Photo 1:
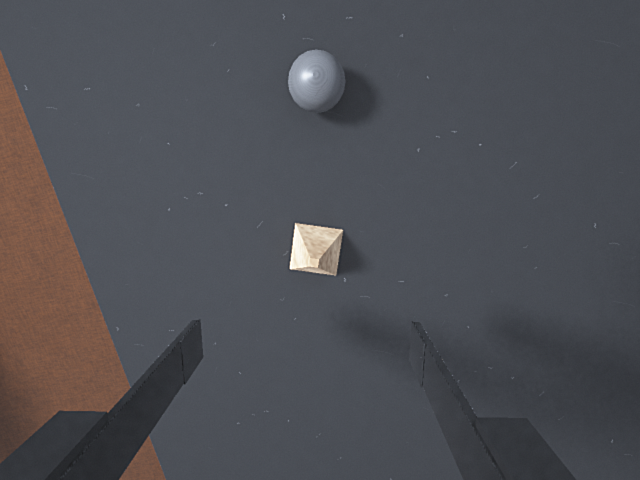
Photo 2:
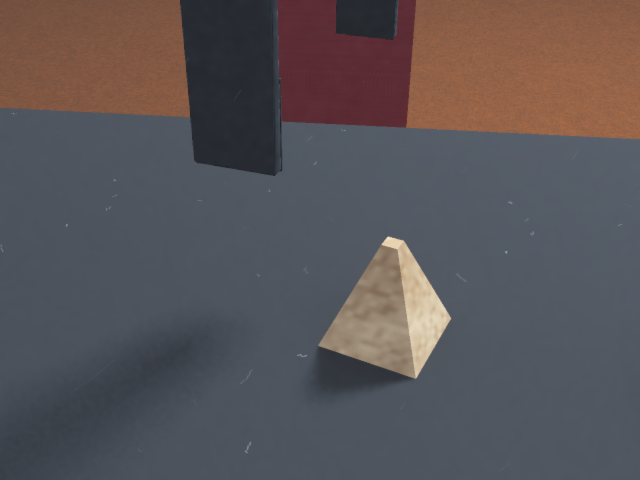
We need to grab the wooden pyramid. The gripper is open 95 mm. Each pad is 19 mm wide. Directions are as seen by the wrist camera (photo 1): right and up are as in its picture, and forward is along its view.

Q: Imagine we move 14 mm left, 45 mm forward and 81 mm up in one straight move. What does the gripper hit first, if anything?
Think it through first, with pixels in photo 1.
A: Path of the gripper's tip: (305, 339) to (285, 179)
Height above the table: 74 mm to 15 mm
Nothing is in the way.
Answer: Nothing
